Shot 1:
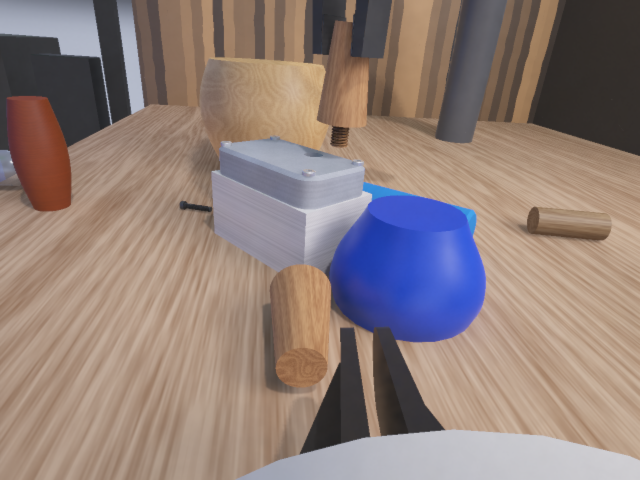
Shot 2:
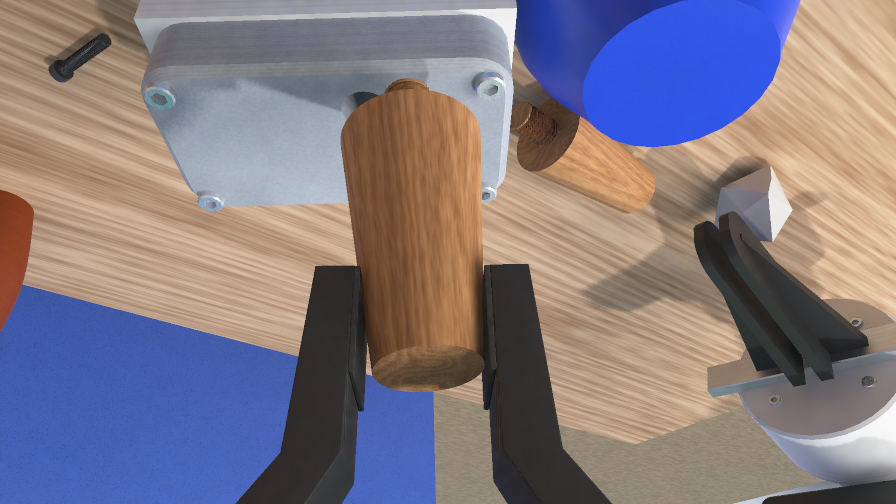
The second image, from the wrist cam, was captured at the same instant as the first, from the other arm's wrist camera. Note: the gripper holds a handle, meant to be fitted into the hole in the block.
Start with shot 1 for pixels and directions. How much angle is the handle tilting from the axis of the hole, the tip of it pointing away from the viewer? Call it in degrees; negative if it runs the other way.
2

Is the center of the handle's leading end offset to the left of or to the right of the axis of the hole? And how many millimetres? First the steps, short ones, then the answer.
Tip at (338,145), hole at (313,154)
Gap along the axis ≈ 6.2 mm
Pushed straight in, it lands at (337,156)
Its miss has a component of 24.4 px to the right
Scale that way ≈ 1.78 px/mm
Offset = 24.4 / 1.78 = 13.7 mm
So: Right, 13.7 mm

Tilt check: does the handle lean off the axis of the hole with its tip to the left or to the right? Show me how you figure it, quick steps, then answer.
Tip at (338,145)
50 mm back along its center line: (350,46)
If it were straight, that would be at (346,45)
The difference has a component of 3.6 px to the right
At about 2.0 px/mm, that's 3.6 / 2.0 = 1.8 mm
Its tail end leans asin(1.8 / 50) = 2° that way, so its tip points to the left
So: Left
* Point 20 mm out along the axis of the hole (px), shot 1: (315,118)
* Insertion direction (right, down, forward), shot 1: [-0.07, 0.90, 0.42]
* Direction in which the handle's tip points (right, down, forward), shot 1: [-0.10, 0.88, 0.46]
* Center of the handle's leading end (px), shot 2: (407,95)
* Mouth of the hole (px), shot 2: (365,109)
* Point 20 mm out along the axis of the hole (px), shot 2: (361,179)
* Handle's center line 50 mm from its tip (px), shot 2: (424,310)
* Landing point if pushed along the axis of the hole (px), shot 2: (407,74)
